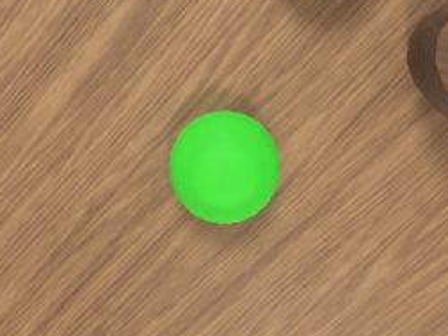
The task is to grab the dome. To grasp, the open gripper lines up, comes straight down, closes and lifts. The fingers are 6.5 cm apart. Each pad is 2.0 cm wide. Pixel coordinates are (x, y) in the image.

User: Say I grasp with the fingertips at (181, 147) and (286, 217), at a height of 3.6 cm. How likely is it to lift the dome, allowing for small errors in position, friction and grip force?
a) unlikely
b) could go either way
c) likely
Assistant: a
